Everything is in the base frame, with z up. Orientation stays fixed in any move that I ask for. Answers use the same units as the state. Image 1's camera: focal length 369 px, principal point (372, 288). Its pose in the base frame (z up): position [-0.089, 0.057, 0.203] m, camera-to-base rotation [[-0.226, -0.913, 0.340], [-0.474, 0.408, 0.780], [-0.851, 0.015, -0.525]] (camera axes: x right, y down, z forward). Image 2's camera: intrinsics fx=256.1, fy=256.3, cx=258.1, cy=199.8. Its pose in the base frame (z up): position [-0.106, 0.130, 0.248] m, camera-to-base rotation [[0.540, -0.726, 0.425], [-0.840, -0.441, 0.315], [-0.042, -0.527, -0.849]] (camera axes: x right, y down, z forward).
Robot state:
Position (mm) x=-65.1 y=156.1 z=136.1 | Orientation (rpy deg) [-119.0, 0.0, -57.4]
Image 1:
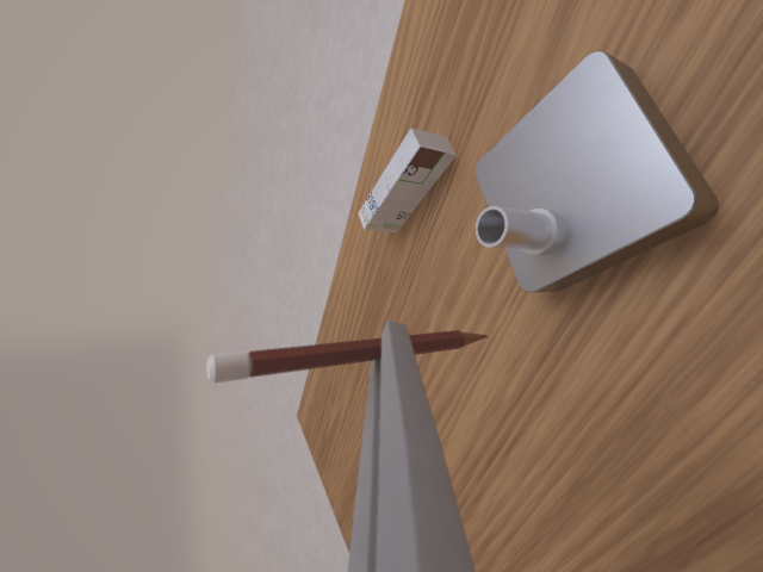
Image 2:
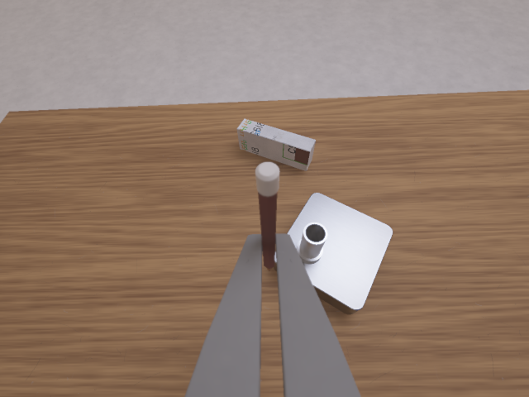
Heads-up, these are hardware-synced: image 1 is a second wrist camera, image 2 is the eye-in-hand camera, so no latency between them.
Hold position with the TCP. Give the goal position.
x=-65.1 y=156.1 z=136.1
